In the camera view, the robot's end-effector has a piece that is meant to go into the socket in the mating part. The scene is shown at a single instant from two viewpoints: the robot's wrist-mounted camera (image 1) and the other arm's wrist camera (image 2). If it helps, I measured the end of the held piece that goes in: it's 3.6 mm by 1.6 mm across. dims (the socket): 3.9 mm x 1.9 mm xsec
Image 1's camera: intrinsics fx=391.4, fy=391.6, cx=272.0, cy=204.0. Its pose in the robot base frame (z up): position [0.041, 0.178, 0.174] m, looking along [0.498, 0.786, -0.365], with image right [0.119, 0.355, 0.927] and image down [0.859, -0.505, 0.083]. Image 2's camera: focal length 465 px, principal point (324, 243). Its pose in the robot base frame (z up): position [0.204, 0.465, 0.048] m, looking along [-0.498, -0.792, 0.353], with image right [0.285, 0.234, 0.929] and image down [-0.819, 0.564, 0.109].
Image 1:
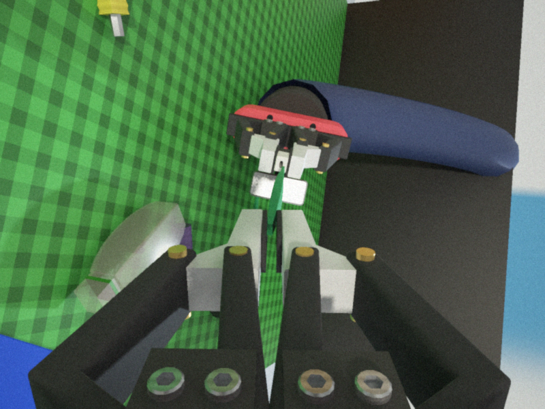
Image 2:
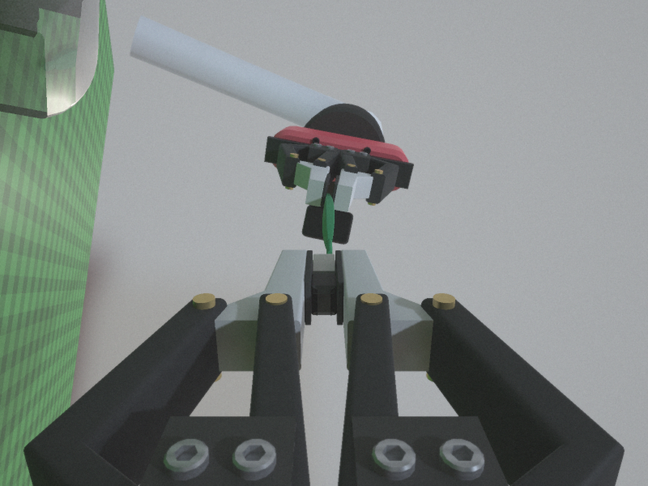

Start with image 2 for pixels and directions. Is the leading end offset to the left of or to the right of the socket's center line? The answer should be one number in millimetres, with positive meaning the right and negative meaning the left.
1.7
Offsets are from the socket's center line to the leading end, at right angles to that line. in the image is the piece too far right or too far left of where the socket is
too far right
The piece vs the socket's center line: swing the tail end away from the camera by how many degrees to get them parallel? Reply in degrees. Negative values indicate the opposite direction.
-2
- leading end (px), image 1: (283, 169)
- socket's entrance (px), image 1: (281, 164)
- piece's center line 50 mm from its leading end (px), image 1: (277, 196)
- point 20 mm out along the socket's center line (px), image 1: (278, 174)
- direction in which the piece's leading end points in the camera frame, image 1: [0.08, -0.30, 0.95]
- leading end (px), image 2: (329, 256)
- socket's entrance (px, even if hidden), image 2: (324, 266)
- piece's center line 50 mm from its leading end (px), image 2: (328, 215)
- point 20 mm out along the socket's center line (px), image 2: (324, 243)
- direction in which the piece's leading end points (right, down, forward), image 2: [0.00, 0.31, -0.95]
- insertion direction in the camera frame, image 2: [0.00, 0.34, -0.94]
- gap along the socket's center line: 8.2 mm
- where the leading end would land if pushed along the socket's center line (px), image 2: (329, 266)
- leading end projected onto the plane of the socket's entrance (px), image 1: (284, 165)
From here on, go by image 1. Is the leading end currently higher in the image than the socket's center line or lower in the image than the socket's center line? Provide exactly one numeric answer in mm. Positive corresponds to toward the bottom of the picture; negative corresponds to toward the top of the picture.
0.5
